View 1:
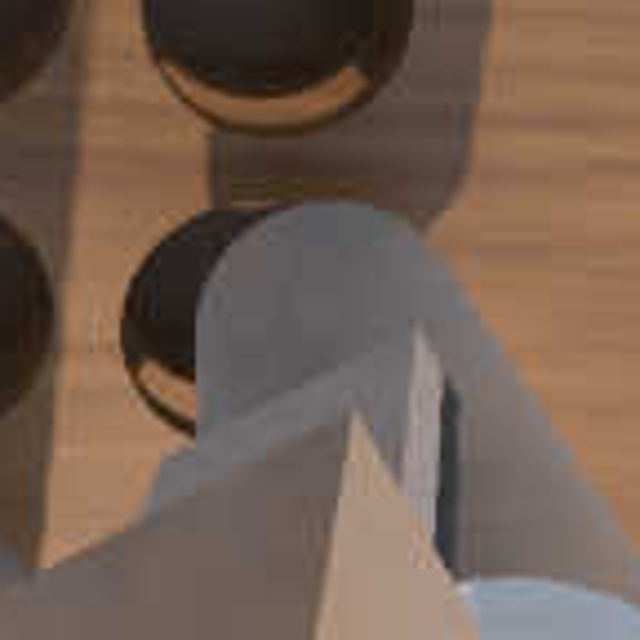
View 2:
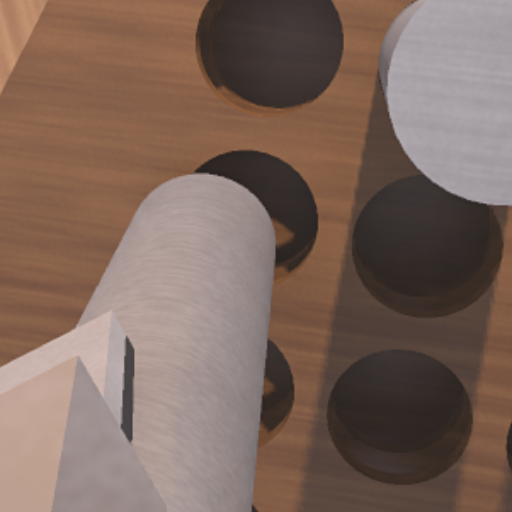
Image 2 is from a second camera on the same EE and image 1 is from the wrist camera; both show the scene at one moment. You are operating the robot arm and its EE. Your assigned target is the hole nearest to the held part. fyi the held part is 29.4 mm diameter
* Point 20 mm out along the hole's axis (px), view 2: [234, 239]
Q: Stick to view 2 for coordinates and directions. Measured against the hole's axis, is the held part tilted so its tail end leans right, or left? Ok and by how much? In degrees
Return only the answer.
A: Right, 3.0°
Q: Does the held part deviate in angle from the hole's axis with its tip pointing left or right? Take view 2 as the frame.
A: Left
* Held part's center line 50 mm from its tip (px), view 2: [171, 347]
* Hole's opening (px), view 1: [253, 327]
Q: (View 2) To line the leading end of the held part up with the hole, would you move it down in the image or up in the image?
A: Up
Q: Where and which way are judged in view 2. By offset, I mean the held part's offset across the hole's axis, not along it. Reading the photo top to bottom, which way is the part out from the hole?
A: Toward the bottom
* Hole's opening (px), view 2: [245, 221]
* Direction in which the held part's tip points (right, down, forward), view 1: [-0.17, -0.14, 0.98]
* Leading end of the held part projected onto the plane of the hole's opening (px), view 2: [210, 233]
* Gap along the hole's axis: 11.6 mm
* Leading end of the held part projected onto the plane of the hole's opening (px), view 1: [317, 298]
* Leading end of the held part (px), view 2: [202, 244]
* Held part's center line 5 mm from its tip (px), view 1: [334, 345]
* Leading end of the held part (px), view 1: [331, 334]
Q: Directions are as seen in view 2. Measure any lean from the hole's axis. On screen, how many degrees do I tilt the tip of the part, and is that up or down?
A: 7.4°, down
